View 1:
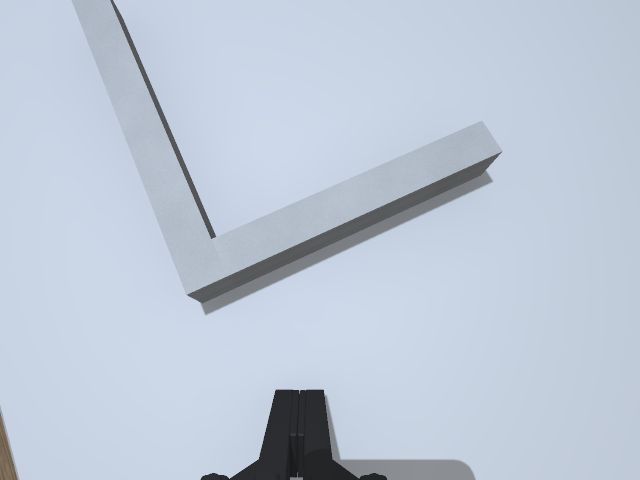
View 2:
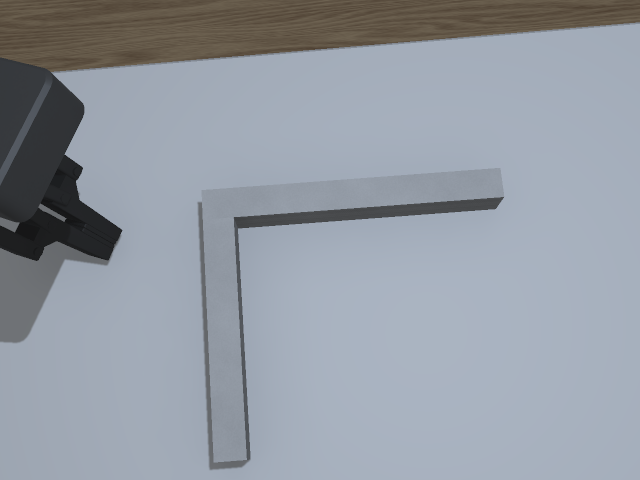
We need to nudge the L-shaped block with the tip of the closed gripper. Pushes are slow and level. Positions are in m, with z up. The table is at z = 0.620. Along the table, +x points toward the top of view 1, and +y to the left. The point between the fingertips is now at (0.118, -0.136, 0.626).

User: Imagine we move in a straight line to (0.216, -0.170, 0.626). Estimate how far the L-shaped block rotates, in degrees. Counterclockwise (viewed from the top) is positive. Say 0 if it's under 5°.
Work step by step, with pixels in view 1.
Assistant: The push goes from (299, 409) to (378, 177).
In view 1, it goes mostly up.
The center of mass is at (238, 162). Projected to the push's height, it's at (240, 168).
The push's line passes right of the center of mass.
Pushing up, right of the center of mass, turns it counterclockwise.
Answer: 17

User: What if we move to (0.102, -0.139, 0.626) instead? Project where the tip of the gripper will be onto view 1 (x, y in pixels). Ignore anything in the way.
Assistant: (307, 455)

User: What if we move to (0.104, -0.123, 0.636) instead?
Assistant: (263, 453)
